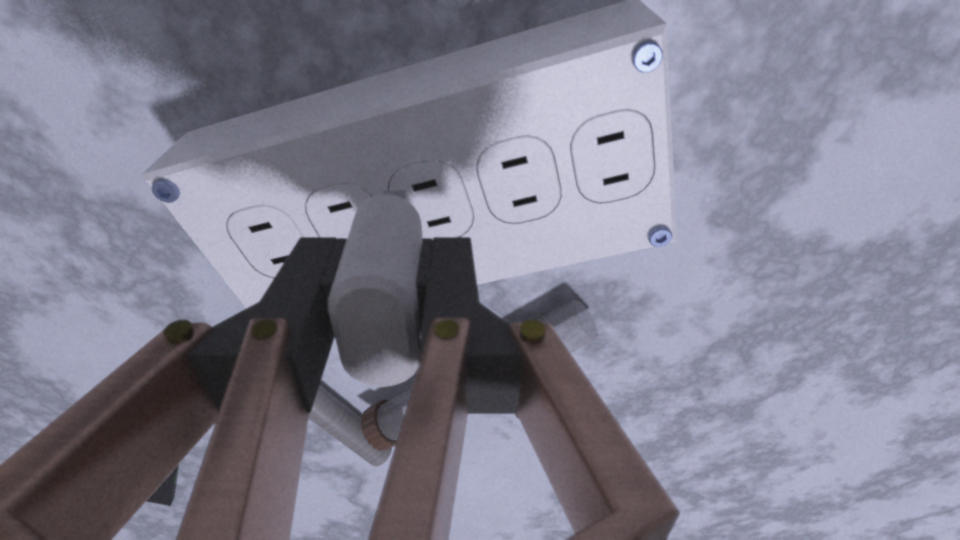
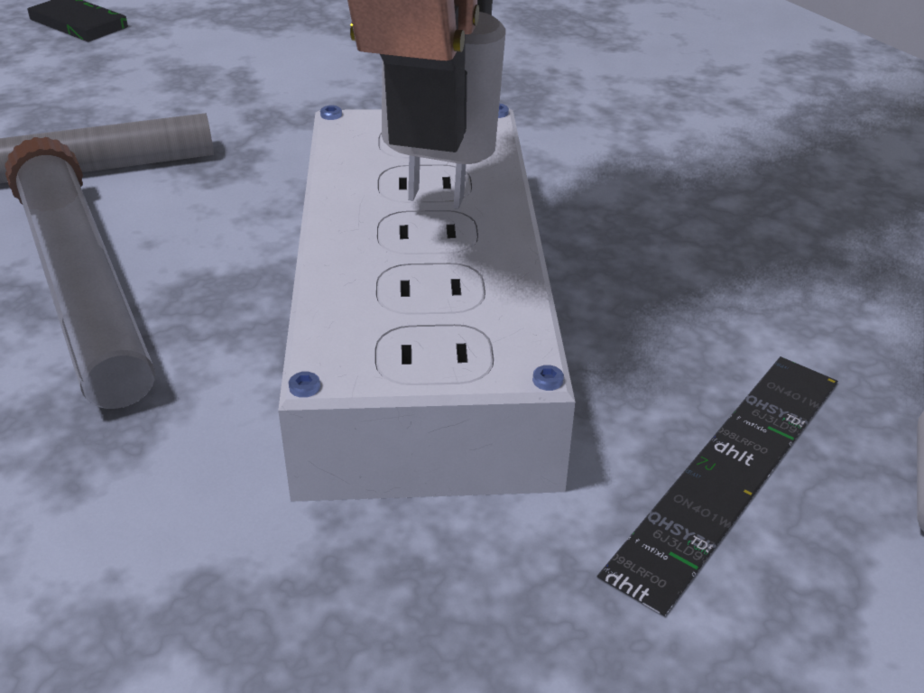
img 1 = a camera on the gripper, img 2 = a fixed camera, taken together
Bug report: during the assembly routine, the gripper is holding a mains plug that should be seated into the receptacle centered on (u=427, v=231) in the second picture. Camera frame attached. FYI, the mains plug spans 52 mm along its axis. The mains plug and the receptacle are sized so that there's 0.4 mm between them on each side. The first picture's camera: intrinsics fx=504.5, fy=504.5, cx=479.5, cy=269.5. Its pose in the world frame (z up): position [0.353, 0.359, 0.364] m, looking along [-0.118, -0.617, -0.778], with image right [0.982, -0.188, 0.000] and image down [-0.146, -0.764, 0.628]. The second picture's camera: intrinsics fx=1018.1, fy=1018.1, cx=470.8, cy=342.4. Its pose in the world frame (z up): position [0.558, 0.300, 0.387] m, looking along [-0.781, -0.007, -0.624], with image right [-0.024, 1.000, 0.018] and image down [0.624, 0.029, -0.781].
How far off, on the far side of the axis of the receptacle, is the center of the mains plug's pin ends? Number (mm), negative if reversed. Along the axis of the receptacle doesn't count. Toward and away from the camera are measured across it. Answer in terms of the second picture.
9.1

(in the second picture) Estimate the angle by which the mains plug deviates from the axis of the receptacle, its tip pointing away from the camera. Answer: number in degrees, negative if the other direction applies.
3

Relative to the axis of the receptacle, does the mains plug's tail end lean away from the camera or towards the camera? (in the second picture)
Towards

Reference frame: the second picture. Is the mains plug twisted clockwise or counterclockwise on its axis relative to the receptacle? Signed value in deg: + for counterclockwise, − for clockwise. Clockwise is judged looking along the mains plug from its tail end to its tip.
-16

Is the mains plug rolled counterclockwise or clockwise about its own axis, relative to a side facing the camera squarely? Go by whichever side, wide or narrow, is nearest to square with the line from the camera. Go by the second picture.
Clockwise
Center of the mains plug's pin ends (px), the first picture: (397, 212)
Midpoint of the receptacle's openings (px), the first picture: (431, 204)
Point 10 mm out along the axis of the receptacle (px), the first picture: (429, 223)
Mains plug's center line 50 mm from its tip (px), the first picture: (376, 334)
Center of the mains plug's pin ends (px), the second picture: (436, 199)
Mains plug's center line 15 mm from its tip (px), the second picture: (438, 151)
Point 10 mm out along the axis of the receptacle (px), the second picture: (427, 199)
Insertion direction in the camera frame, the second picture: [-0.02, 0.78, 0.62]
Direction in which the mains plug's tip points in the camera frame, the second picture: [-0.06, 0.74, 0.67]
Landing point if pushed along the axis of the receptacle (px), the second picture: (436, 213)
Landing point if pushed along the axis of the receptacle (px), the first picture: (399, 203)

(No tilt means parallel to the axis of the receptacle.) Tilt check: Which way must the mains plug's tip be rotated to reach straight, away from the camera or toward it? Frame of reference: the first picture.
The tip must be rotated 4° toward the camera.

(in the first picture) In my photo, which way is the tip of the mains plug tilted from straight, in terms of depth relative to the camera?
Away from the camera
